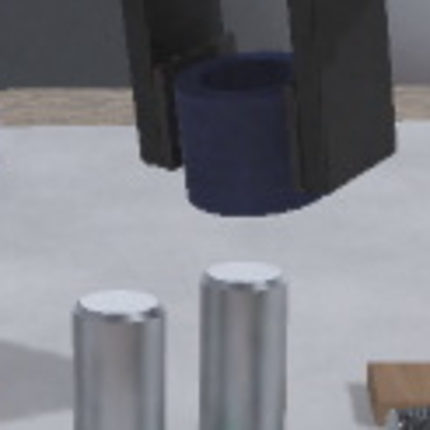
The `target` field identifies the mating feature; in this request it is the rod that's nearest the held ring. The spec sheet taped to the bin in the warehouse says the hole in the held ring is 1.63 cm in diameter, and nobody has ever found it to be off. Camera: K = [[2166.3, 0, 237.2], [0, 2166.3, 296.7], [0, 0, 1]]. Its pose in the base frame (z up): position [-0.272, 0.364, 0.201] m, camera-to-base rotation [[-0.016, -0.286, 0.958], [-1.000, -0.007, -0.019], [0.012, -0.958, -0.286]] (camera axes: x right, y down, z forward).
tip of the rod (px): [244, 271]
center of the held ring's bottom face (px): [260, 190]
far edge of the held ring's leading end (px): [259, 164]
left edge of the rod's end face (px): [207, 271]
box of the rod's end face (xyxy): [207, 261, 281, 282]
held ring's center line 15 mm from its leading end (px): [251, 107]
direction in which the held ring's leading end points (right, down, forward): [0.10, 0.91, 0.40]
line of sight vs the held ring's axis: 69 degrees
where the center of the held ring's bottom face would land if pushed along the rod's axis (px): [259, 267]
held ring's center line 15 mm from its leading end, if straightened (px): [261, 103]
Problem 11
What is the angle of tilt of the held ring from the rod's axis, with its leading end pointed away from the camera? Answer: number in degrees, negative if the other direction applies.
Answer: 7
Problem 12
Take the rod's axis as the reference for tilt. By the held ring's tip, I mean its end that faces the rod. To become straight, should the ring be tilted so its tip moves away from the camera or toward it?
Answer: It should be tilted so its tip moves toward the camera.
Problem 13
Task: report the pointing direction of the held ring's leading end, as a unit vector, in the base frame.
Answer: [0.12, -0.12, -0.99]
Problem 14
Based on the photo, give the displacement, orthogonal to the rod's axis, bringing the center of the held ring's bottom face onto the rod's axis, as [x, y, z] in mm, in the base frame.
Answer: [-2.7, 2.6, 0.0]
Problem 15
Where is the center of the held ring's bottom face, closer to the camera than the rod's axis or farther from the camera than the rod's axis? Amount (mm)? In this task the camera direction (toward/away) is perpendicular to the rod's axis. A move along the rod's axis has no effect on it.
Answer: 2.7 mm farther
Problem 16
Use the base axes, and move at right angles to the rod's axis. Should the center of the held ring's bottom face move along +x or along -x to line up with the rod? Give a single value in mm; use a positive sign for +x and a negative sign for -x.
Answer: -2.7
